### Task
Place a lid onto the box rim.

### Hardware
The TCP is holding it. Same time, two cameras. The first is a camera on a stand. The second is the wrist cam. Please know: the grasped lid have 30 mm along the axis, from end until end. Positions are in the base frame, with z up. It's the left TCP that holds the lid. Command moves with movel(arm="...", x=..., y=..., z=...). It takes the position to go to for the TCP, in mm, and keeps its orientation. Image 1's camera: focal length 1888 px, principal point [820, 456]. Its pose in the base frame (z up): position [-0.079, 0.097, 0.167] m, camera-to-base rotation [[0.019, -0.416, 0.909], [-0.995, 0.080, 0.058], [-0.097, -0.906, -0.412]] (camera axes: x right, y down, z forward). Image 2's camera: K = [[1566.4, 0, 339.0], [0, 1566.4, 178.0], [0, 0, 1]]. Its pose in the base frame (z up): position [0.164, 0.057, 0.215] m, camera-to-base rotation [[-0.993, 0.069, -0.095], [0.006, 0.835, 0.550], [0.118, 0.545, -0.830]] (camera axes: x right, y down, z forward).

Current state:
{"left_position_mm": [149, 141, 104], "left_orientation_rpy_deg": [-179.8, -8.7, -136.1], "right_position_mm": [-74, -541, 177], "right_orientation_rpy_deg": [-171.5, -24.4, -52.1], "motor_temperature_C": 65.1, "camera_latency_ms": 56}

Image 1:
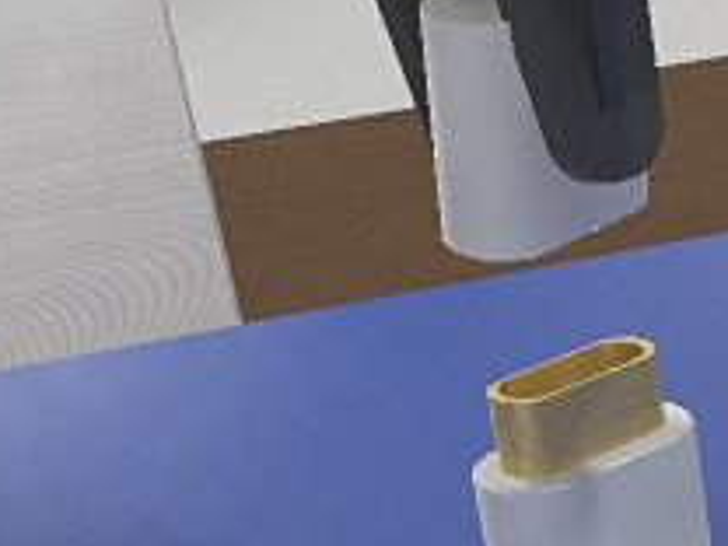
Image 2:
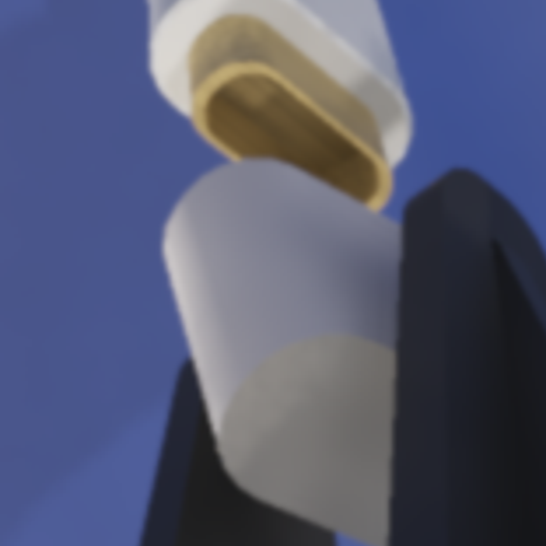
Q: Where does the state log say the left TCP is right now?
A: [149, 141, 104]
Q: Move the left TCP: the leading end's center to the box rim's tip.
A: movel(arm="left", x=149, y=141, z=83)
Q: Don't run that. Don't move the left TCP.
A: movel(arm="left", x=149, y=141, z=104)
